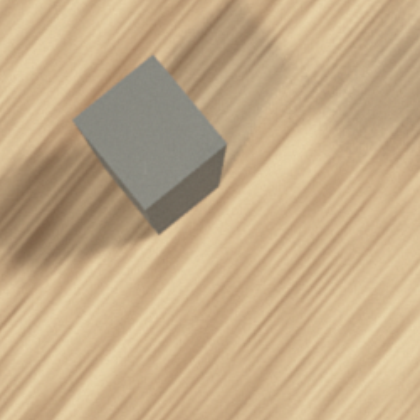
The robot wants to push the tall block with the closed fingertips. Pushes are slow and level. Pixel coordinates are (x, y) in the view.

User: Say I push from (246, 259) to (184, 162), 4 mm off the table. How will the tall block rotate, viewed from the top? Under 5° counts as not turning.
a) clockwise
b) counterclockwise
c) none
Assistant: b
